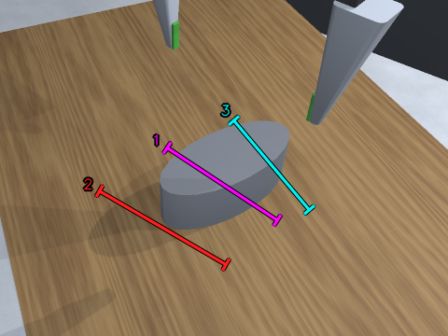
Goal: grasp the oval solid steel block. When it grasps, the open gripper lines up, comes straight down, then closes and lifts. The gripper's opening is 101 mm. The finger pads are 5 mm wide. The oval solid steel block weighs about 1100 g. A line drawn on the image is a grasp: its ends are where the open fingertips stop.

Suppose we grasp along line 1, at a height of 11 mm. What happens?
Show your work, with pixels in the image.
Open fingertips: (167, 147) and (277, 220)
Way in: clear.
The fingers overlap it by 26 mm from their tips.
Width at the pads: 48 mm
Once gripped, the pads press on it about 10° from head-on.
Weight: about 1100 g
Center of mass: (225, 173), 4 mm horizontally from the middle of where it's gripped
The pads can hold that.
Answer: It's held firmly, and lifts cleanly.
